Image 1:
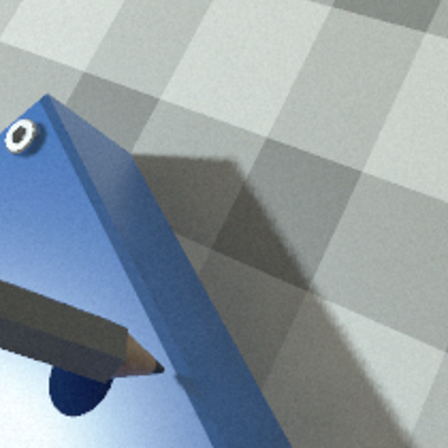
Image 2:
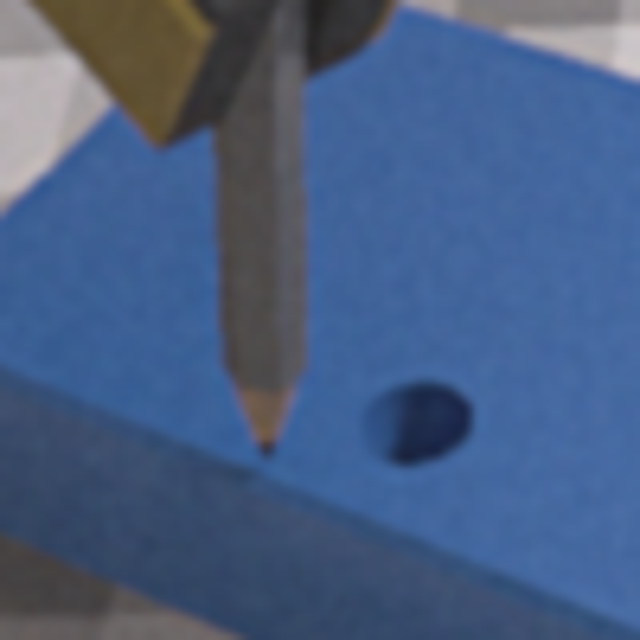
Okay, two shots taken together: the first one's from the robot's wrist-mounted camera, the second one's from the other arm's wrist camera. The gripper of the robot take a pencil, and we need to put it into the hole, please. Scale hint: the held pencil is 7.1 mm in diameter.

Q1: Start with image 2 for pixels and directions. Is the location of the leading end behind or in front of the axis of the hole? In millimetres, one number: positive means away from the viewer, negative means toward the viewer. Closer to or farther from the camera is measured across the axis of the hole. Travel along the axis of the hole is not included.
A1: -1
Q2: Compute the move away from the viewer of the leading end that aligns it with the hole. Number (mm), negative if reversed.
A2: 1
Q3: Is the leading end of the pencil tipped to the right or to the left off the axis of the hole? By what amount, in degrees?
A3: Left, 10°
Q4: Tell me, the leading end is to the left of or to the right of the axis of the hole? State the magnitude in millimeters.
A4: Left, 13 mm
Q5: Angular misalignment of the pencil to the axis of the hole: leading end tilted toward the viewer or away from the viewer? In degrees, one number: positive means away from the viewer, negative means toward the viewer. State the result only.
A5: -3
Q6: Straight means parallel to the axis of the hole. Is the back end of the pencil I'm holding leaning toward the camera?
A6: No.
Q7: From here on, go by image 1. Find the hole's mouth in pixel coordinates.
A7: (82, 374)
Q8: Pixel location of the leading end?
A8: (162, 370)
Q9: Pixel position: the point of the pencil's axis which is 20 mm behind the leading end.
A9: (40, 327)
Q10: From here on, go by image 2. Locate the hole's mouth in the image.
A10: (416, 423)
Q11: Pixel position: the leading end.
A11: (266, 456)
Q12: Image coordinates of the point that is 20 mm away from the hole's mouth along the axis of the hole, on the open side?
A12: (378, 246)
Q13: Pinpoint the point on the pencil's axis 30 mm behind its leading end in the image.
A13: (259, 159)
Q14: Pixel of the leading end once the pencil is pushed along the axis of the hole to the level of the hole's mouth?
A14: (270, 468)
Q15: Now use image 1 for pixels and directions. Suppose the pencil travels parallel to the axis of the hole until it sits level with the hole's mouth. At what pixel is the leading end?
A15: (168, 373)
